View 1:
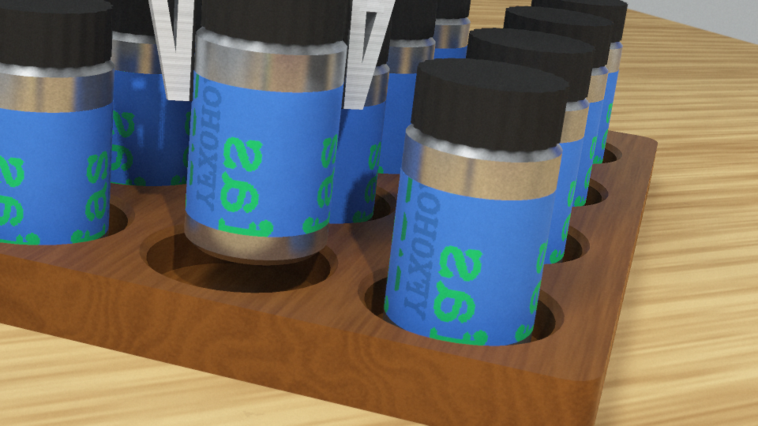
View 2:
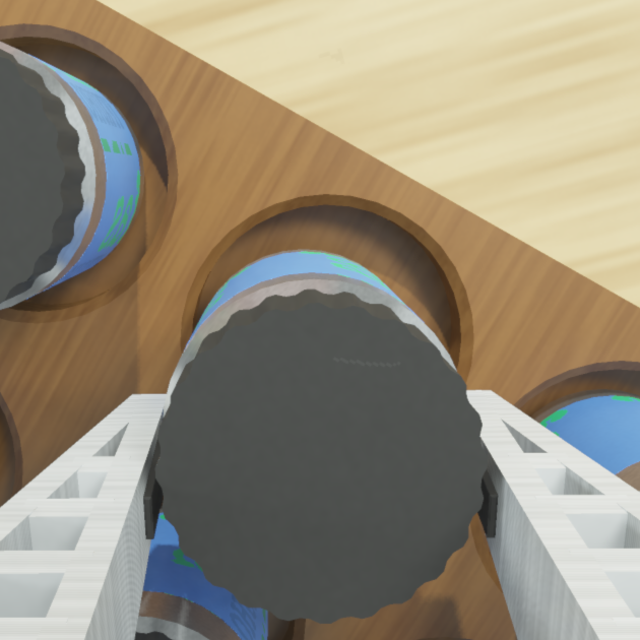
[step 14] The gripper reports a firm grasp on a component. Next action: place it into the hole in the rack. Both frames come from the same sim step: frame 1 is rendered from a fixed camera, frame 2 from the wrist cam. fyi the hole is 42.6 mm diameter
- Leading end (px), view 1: (255, 242)
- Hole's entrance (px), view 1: (239, 253)
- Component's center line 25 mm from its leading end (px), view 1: (264, 138)
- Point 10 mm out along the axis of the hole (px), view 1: (243, 213)
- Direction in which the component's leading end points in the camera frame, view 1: [-0.11, 0.94, 0.31]
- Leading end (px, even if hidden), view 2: (302, 355)
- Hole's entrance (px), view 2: (326, 341)
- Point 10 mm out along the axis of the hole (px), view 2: (329, 352)
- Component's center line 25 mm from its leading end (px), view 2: (307, 388)
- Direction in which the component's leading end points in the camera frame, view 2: [0.05, -0.16, 0.99]
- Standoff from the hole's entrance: 2.4 mm
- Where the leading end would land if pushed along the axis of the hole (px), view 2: (302, 353)
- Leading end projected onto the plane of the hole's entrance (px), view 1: (254, 251)
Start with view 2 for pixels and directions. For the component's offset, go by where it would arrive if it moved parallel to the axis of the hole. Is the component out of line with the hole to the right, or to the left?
left
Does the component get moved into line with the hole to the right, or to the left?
right
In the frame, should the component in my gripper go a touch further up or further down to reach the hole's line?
up
